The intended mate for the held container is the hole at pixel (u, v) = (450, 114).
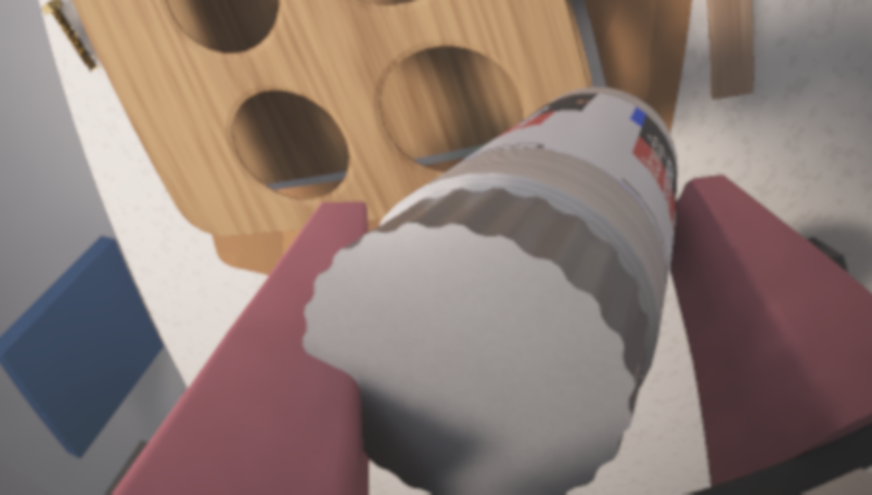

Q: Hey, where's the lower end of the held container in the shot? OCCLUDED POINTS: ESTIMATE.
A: (596, 168)

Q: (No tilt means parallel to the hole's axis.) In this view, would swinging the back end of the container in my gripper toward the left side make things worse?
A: Yes

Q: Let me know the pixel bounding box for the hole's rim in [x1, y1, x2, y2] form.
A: [379, 47, 522, 175]

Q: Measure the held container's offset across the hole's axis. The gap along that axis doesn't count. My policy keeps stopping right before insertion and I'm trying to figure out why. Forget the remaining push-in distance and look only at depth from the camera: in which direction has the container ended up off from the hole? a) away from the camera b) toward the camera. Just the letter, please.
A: b

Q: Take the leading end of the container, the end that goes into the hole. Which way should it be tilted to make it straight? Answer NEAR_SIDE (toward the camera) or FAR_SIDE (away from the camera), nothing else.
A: NEAR_SIDE

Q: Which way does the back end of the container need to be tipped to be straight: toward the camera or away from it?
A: The back end needs to be tipped away from the camera.

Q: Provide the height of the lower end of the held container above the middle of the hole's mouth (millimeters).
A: 25.2

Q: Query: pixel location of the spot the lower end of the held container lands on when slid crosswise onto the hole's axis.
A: (434, 162)

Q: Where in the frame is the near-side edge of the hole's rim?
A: (452, 46)

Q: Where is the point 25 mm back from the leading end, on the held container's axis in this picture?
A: (576, 202)

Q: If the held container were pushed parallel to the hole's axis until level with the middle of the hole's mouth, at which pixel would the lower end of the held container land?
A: (590, 118)
